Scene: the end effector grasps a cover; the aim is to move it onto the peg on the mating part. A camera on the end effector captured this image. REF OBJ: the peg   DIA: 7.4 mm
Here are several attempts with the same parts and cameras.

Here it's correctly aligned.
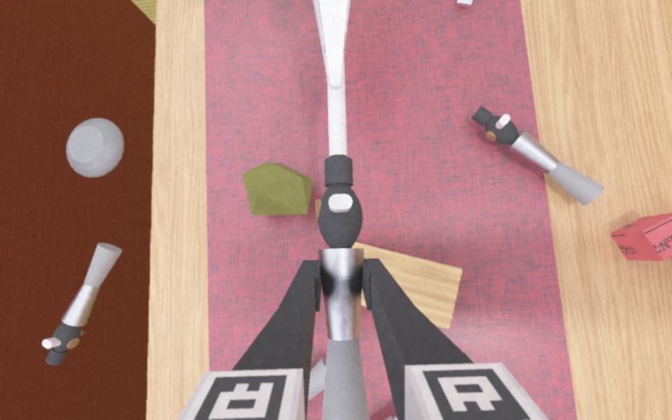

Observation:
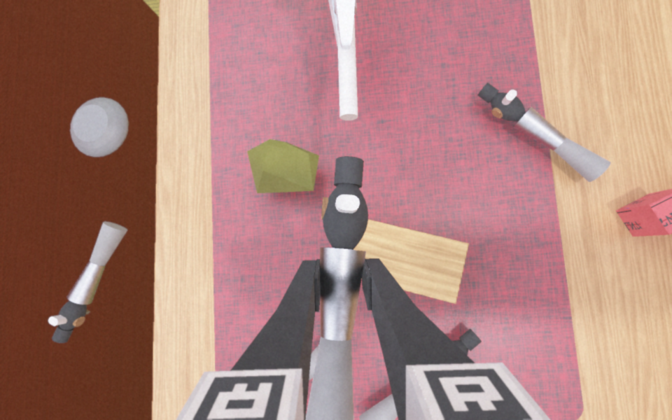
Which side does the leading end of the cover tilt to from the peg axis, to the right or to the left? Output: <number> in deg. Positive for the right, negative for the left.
6
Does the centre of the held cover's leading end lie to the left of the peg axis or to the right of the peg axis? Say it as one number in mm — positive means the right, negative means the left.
-0.2

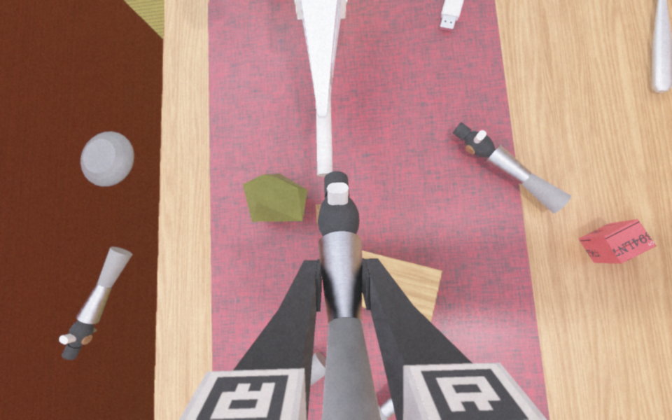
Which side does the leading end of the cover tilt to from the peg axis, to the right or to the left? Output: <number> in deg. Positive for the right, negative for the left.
-1
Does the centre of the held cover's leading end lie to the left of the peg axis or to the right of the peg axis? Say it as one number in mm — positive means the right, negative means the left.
5.2

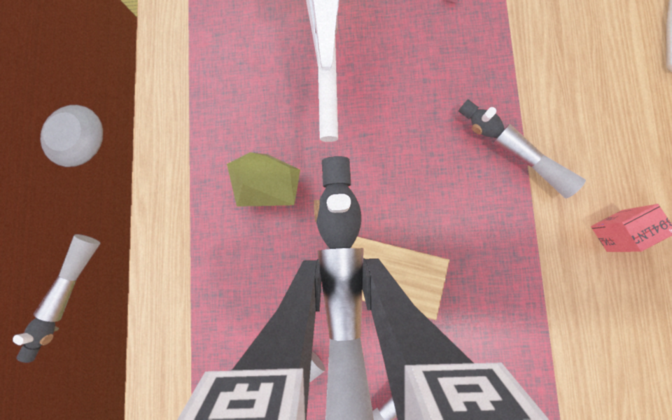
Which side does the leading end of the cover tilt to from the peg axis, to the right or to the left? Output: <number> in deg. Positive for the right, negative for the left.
-1
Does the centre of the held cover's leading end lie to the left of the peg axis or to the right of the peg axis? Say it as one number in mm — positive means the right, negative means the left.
2.5
